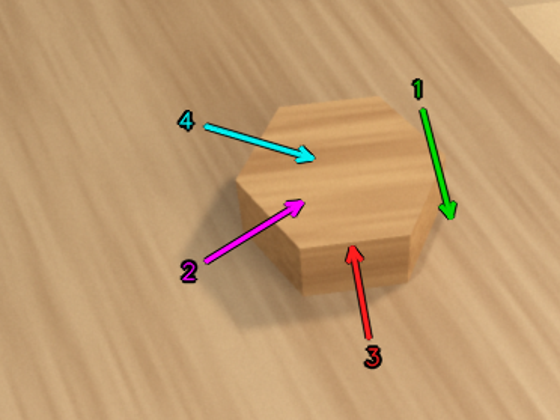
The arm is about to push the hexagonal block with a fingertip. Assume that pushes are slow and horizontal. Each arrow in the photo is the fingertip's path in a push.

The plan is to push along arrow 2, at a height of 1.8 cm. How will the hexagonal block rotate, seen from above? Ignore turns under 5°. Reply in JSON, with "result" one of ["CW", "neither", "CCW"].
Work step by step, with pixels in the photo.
The push goes from (206, 261) to (300, 203).
In the photo, it goes mostly right.
The center of mass is at (342, 193). Projected to the push's height, it's at (341, 180).
The push's line passes through the center of mass.
Pushing right, through the center of mass, slides it with almost no turn.
Answer: {"result": "neither"}
